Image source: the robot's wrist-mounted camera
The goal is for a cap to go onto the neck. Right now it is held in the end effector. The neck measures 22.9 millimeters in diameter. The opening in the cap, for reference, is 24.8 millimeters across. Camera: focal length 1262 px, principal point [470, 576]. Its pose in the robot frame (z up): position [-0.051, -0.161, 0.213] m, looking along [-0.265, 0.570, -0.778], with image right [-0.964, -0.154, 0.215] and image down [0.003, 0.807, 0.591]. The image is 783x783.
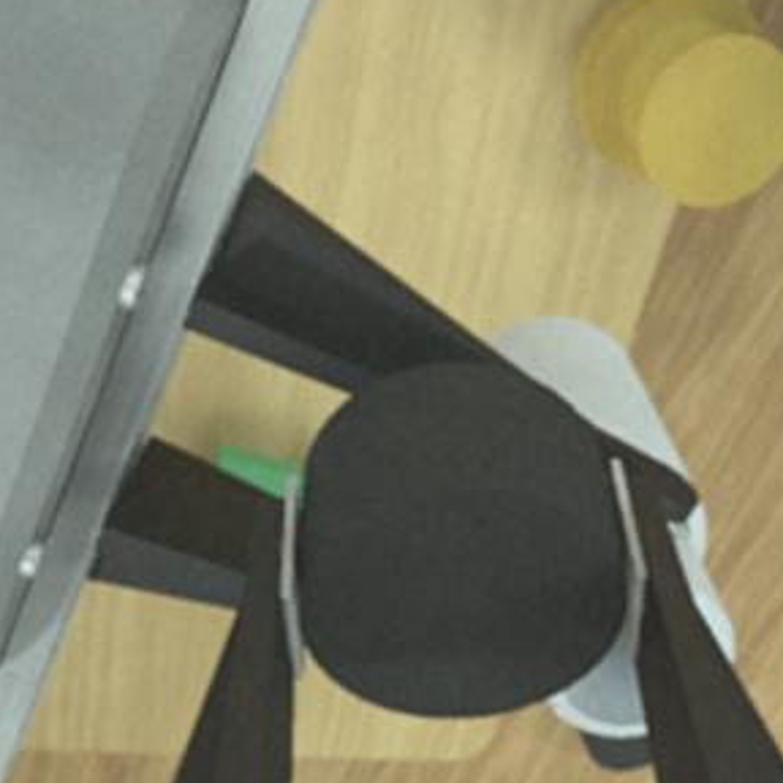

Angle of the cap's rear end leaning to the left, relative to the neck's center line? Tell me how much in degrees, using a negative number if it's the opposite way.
+5

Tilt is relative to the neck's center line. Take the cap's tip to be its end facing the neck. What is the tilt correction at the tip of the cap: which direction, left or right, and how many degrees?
Left, 5°

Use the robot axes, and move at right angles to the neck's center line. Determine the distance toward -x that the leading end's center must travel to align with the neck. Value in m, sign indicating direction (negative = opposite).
+0.026

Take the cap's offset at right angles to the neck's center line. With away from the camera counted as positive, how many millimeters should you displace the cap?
33 mm

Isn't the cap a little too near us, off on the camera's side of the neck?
Yes

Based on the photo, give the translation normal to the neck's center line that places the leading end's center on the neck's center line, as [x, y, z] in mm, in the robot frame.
[-25.6, 24.5, 3.4]

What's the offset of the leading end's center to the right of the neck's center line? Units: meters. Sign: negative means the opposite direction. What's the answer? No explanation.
-0.014

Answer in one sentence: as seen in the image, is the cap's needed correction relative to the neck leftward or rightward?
Its needed correction is rightward.

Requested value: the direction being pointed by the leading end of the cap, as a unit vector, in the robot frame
[-0.13, -0.15, -0.98]

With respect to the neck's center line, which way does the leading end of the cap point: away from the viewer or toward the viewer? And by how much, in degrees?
9° toward

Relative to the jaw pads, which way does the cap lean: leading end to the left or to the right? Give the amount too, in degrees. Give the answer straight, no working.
0°

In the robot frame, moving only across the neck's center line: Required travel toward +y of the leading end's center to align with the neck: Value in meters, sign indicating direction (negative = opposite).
+0.024

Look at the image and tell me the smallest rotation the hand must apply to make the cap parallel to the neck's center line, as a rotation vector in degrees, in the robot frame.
[10, -1, -1]
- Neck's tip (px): [638, 664]
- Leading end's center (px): [452, 484]
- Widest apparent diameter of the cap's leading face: 298 px
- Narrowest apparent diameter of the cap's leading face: 226 px
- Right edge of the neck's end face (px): [730, 638]
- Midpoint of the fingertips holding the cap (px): [455, 510]
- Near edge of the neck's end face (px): [620, 591]
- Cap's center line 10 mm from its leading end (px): [458, 554]
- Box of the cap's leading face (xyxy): [303, 361, 600, 589]
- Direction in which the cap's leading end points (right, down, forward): [-0.07, -0.70, 0.71]
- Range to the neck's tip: 14.8 cm
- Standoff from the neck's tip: 0.004 m
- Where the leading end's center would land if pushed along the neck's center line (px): [448, 463]
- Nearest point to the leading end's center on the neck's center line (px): [647, 688]
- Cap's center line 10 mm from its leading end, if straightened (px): [463, 539]
